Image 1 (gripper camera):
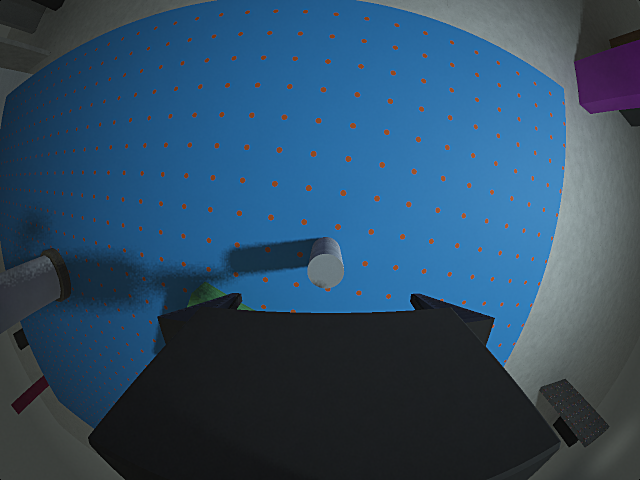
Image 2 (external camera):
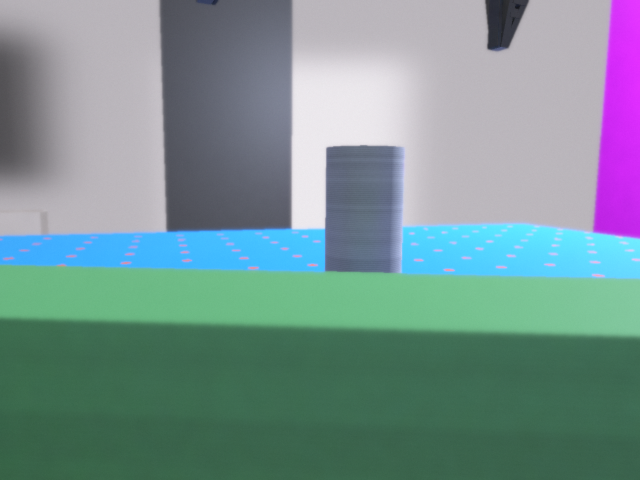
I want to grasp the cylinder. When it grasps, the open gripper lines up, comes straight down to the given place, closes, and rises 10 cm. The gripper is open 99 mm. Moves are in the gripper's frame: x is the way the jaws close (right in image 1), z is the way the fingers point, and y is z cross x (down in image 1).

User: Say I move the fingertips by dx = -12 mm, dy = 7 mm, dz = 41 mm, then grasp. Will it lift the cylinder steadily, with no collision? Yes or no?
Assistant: No

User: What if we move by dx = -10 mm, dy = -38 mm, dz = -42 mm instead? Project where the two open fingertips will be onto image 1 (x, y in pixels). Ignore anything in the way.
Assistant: [180, 254] and [431, 256]

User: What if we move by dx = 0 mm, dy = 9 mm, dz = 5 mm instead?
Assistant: [246, 307] and [405, 307]

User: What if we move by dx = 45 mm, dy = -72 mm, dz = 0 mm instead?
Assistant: [317, 167] and [487, 177]

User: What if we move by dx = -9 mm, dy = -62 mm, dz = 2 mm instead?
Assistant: [219, 191] and [402, 189]
